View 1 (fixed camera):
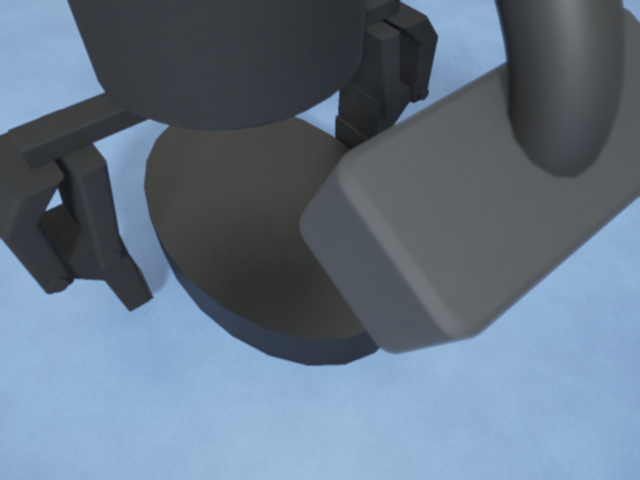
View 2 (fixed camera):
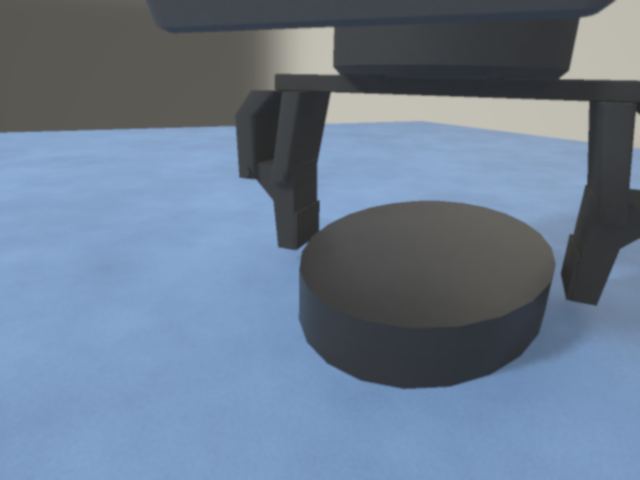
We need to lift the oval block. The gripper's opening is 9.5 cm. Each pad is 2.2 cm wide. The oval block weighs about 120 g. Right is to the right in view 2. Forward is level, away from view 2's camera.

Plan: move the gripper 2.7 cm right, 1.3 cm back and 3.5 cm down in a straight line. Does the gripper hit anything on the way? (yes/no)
yes
